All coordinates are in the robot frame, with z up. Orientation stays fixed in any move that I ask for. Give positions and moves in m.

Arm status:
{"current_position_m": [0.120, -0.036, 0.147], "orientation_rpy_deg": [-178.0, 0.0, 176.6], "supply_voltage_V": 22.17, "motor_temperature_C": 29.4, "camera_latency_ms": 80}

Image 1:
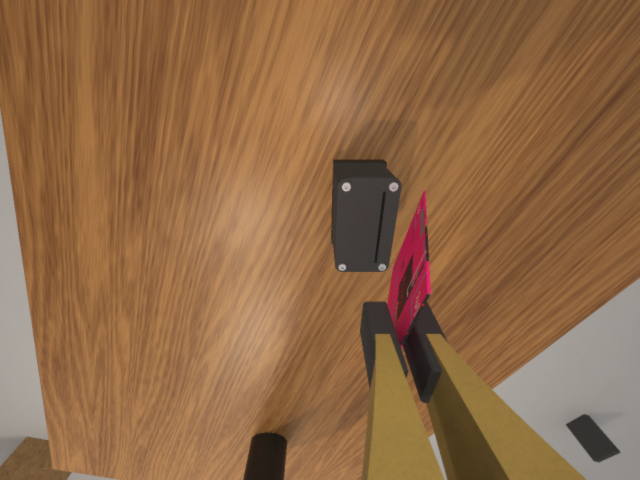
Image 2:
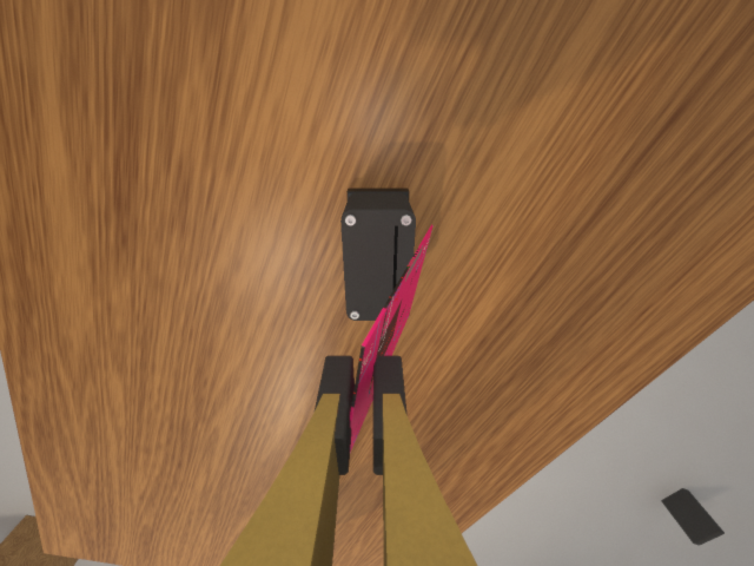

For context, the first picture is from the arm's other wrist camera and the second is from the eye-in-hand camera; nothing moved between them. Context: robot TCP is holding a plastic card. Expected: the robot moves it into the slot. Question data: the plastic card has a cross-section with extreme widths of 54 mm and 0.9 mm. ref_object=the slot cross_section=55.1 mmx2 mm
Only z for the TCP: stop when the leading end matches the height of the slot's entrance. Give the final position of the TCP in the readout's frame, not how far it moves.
[0.120, -0.036, 0.124]
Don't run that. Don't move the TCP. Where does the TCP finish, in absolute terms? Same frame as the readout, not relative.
[0.120, -0.036, 0.147]
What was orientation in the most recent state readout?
[-178.0, 0.0, 176.6]
